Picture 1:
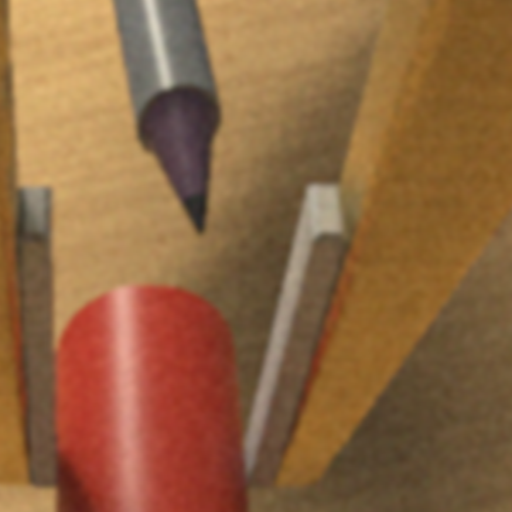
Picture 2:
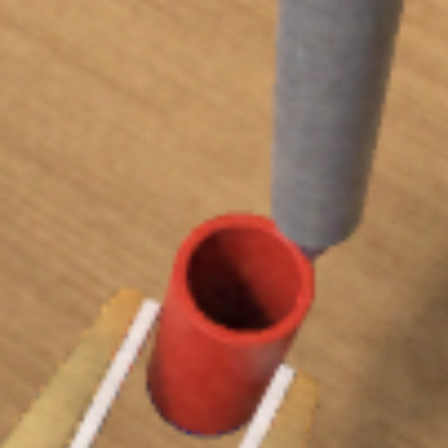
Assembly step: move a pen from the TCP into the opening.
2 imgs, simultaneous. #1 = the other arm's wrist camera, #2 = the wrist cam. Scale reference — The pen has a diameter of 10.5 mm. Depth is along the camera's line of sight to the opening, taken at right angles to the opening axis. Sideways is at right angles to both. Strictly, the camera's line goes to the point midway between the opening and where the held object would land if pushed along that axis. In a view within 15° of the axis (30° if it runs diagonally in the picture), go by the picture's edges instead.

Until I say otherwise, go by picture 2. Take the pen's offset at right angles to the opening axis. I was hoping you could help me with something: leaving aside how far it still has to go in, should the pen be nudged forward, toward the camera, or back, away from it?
back
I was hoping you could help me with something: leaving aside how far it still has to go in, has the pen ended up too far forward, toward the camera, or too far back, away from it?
forward
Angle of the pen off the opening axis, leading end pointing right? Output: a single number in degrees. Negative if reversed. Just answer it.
+7
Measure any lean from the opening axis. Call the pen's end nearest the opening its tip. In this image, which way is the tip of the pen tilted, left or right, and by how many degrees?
Right, 7 degrees
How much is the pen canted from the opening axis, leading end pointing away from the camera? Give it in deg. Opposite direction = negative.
+5
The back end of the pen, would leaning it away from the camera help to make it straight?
Yes
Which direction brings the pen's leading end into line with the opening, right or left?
Left
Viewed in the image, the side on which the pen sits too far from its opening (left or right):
Right
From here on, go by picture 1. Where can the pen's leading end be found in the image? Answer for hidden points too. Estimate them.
(201, 231)
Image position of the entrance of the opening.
(144, 353)
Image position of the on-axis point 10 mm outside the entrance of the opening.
(142, 289)
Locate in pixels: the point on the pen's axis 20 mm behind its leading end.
(175, 107)
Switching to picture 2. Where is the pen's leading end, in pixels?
(310, 258)
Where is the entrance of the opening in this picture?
(245, 276)
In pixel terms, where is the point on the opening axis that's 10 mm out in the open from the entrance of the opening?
(256, 247)
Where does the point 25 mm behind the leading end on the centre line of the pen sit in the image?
(320, 177)
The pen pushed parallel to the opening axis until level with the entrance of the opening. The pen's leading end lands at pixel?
(286, 309)
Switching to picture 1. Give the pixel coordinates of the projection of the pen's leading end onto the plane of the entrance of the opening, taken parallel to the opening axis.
(209, 342)
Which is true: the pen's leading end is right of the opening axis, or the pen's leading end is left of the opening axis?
Right
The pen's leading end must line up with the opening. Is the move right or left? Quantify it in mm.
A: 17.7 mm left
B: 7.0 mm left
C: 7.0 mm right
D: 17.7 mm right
B
